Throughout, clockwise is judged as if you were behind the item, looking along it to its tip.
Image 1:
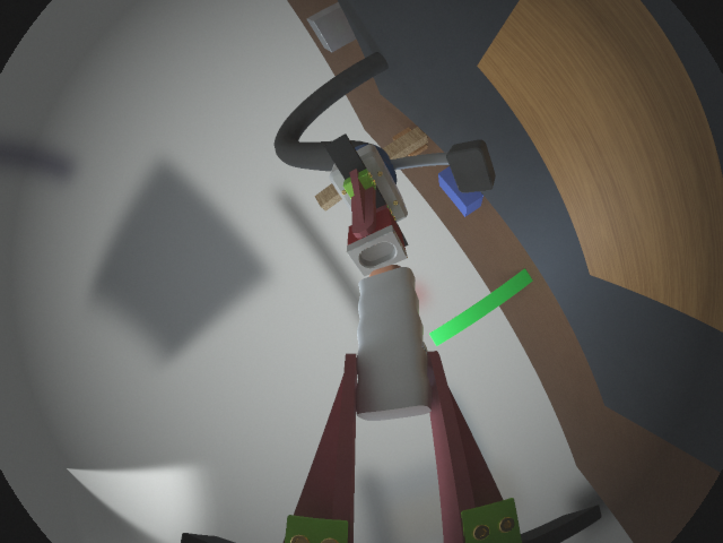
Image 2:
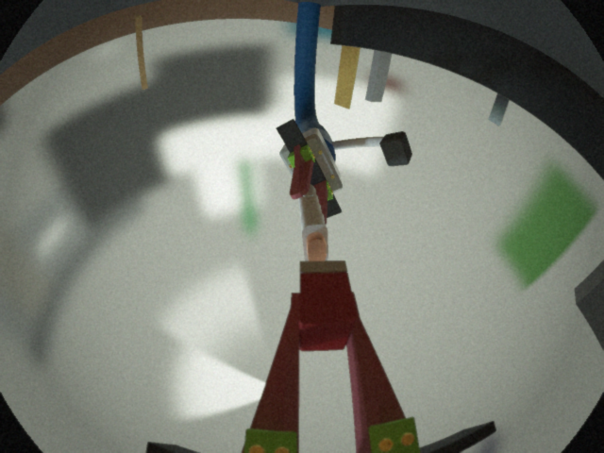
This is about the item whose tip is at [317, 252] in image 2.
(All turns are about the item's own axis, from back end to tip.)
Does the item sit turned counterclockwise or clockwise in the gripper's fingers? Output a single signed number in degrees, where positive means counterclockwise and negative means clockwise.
23
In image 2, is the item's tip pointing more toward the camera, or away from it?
Toward
